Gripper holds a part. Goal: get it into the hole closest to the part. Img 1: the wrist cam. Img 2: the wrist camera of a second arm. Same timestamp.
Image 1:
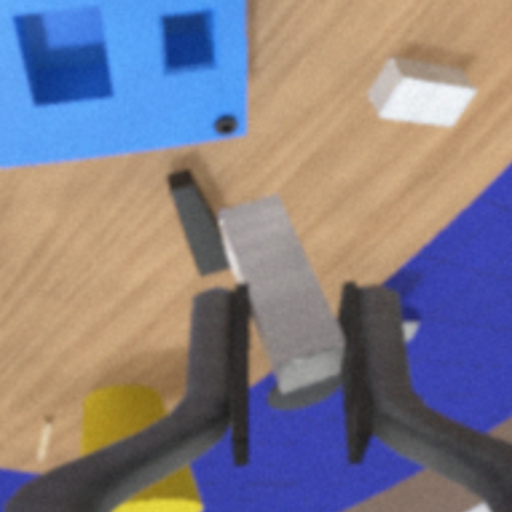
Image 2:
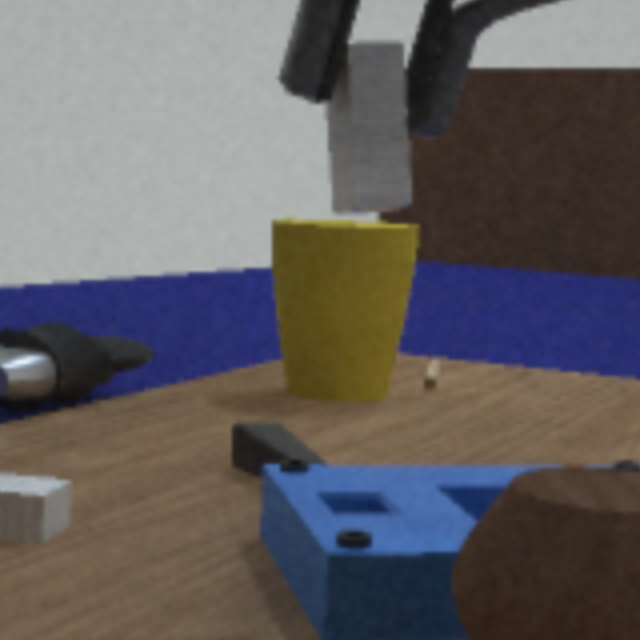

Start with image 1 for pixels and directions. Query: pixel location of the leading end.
(250, 223)

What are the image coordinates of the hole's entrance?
(189, 42)

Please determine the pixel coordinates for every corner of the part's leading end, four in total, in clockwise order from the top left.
(217, 211), (277, 192), (280, 234), (226, 251)

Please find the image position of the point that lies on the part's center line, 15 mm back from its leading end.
(282, 300)

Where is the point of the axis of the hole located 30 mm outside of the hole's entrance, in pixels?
(216, 138)

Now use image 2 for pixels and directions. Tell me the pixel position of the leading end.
(372, 210)

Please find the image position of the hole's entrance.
(358, 502)

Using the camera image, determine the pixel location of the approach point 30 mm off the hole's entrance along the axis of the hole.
(367, 341)

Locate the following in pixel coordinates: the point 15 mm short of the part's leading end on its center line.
(366, 123)

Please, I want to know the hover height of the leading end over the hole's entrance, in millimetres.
53.4

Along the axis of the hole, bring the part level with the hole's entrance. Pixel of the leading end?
(356, 506)

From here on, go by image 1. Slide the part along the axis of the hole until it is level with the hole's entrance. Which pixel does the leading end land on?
(193, 31)

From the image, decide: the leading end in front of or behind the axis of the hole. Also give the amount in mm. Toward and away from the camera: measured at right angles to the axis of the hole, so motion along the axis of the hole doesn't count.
2.7 mm in front

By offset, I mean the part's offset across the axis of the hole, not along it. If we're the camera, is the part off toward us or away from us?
toward us

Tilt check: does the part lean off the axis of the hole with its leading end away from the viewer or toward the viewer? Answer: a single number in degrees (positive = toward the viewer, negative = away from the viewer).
7.0

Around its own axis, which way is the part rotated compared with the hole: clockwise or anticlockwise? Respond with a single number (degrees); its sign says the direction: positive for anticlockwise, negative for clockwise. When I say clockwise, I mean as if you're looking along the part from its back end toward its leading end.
5.6

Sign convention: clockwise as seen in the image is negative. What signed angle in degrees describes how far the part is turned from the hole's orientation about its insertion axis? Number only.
5.6

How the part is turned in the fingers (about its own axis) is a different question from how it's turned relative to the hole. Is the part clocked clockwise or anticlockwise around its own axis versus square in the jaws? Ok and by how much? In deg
3.7 degrees anticlockwise

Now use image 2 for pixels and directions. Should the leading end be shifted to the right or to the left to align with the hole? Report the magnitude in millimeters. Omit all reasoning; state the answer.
0.3 mm right
